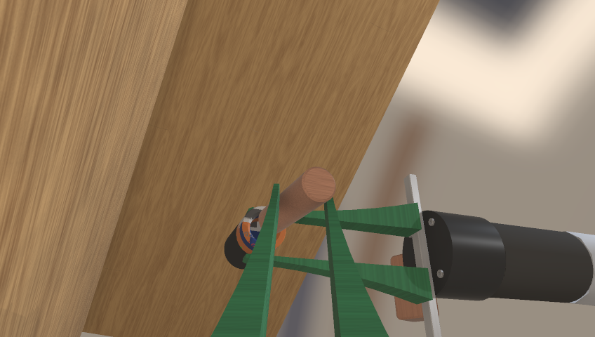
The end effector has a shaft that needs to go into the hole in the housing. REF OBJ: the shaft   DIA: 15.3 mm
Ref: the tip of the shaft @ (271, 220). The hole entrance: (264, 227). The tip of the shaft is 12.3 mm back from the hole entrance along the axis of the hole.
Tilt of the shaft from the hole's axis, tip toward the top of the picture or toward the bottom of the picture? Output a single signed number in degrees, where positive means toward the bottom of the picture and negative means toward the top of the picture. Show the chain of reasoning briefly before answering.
Tip at (271, 220)
50 mm back along its center line: (307, 192)
If it were straight, that would be at (308, 182)
The difference has a component of 9.8 px toward the bottom of the picture
At about 2.09 px/mm, that's 9.8 / 2.09 = 4.7 mm
Its back end leans asin(4.7 / 50) = 5° that way, so its tip points toward the top of the picture
Answer: -5
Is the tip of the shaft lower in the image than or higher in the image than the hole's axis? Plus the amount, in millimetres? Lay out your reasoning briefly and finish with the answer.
Tip at (271, 220), hole at (264, 227)
Gap along the axis ≈ 12.3 mm
Pushed straight in, it lands at (264, 227)
Its miss has a component of 0.1 px toward the bottom of the picture
Scale that way ≈ 1.69 px/mm
Offset = 0.1 / 1.69 = 0.1 mm
Answer: lower, 0.1 mm
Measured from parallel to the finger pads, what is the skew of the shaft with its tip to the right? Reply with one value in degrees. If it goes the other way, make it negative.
-22
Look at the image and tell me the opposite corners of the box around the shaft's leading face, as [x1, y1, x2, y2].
[259, 208, 283, 232]
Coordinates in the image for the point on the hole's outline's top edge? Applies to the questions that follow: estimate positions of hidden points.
(265, 214)
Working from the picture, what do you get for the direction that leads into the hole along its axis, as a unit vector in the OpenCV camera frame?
[-0.37, 0.45, 0.81]
